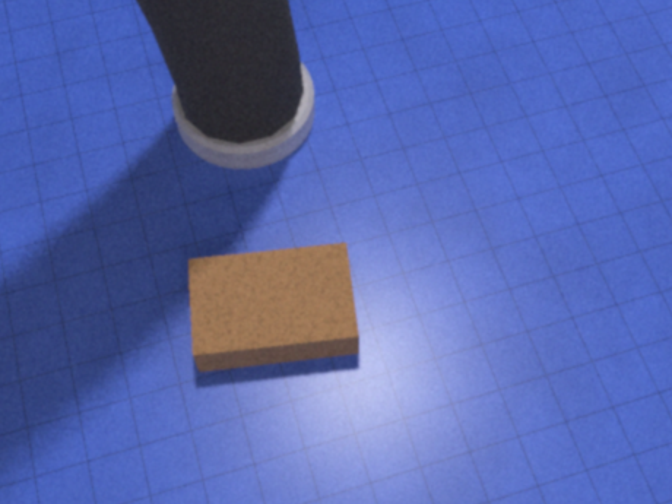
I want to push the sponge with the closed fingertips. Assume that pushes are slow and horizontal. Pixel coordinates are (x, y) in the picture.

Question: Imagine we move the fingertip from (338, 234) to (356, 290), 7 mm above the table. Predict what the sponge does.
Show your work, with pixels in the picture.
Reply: In the picture, it goes mostly down.
The center of mass is at (273, 306). Projected to the push's height, it's at (274, 310).
The push's line passes right of the center of mass.
Pushing down, right of the center of mass, turns it clockwise.
Answer: It slides, and turns clockwise by about 25° (seen from above).
